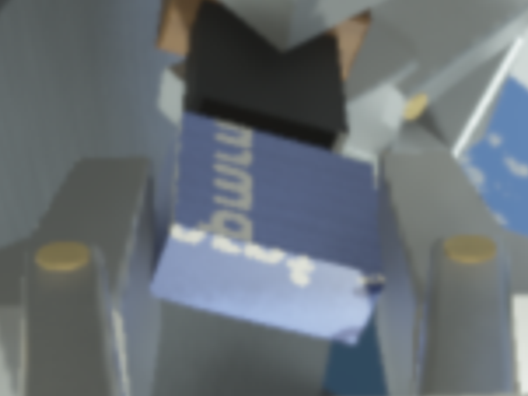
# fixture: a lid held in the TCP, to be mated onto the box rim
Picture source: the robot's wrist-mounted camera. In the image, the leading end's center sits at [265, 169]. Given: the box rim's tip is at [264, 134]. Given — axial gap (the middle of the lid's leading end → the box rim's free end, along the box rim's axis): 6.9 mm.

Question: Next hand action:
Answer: It's lined up and straight, so guide it straight on.

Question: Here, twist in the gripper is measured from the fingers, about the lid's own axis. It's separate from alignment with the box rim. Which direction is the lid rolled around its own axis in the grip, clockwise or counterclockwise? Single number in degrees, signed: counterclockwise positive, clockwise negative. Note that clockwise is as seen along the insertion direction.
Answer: -19.6

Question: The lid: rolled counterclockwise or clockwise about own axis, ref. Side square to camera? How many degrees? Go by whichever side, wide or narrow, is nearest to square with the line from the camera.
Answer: 19.7° clockwise

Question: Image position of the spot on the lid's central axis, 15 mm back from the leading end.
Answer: [267, 254]

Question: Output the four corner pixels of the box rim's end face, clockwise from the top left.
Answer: [195, 92], [349, 134], [331, 175], [179, 134]

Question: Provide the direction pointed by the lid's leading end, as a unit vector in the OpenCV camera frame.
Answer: [-0.04, -0.50, 0.87]

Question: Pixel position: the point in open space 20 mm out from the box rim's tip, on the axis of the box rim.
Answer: [266, 242]

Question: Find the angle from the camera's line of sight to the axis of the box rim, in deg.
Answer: 35.6

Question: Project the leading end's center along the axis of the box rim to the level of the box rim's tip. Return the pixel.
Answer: [264, 135]
